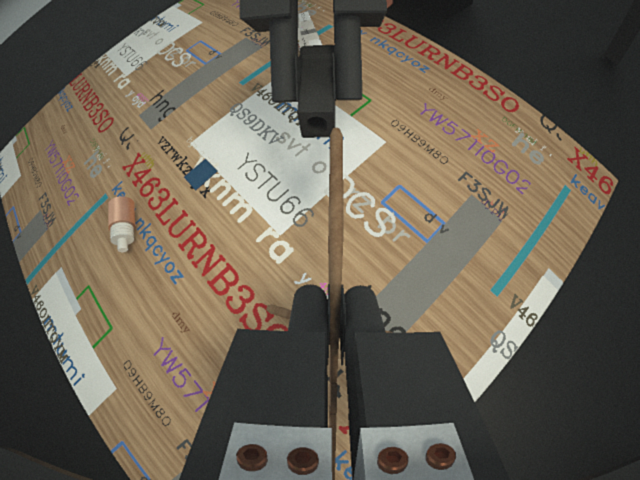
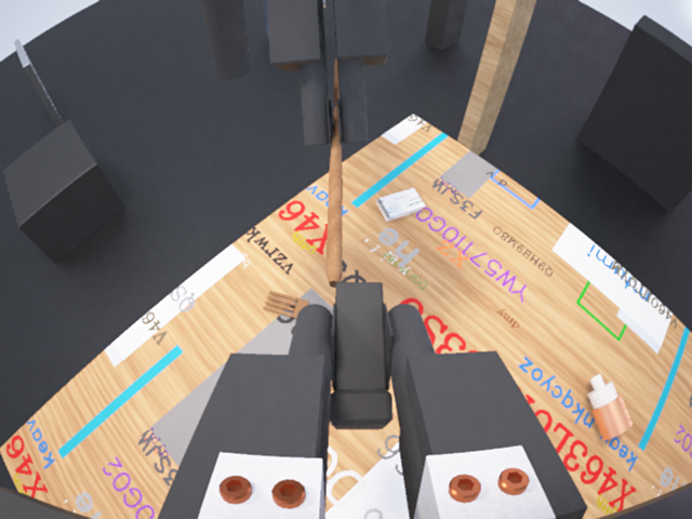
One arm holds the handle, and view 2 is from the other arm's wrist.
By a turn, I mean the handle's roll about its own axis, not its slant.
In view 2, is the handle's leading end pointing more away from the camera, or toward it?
toward
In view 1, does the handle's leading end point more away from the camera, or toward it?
away
